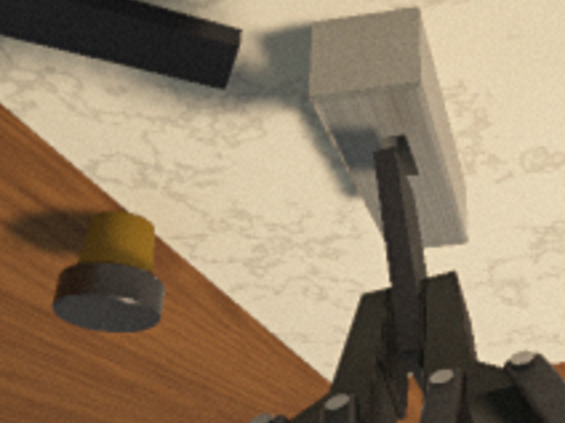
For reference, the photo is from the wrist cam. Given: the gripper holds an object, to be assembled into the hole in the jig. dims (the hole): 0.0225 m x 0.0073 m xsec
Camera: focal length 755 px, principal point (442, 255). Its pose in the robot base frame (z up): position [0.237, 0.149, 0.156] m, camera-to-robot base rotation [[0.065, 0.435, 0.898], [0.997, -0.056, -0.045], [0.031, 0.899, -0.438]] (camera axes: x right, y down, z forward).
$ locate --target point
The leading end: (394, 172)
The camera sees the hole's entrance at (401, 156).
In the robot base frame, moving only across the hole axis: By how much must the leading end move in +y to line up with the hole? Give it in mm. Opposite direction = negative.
+1.5
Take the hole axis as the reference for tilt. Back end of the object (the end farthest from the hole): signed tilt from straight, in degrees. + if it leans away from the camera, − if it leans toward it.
-11°
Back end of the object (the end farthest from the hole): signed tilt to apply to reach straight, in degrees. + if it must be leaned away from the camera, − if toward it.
11°
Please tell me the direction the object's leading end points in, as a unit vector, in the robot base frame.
[0.17, -0.13, -0.98]
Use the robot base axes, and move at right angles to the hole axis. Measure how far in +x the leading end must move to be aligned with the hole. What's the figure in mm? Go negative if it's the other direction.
+5.7
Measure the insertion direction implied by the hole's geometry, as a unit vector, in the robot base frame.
[0.00, 0.00, -1.00]
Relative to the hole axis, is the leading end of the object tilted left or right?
left
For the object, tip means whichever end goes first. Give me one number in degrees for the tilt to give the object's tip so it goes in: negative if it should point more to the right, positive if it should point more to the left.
-6°
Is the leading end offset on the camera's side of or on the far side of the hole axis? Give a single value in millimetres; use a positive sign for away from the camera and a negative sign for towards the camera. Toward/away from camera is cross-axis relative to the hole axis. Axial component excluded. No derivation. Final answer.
-5.5
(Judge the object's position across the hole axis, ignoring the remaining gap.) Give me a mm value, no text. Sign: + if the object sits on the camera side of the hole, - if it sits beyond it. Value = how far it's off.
5.5
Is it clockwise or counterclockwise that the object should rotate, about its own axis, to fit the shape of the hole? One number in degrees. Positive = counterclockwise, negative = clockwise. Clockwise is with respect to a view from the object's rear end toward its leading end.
-3
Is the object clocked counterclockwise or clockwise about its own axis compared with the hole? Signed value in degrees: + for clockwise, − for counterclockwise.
-3
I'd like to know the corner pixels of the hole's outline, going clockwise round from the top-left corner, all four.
(380, 137), (405, 134), (419, 174), (397, 177)
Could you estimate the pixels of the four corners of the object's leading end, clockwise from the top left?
(372, 151), (394, 145), (413, 192), (393, 198)
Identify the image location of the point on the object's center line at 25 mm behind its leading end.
(404, 239)
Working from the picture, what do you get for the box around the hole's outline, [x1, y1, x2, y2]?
[380, 134, 419, 177]
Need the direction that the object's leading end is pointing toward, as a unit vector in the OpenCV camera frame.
[-0.15, -0.80, 0.59]
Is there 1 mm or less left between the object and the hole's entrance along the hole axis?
no
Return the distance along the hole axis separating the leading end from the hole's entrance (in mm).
9.2
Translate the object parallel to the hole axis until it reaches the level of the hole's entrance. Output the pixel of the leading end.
(393, 146)
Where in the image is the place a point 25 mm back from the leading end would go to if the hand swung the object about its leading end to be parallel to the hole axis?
(394, 249)
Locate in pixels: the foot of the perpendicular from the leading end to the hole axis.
(401, 182)
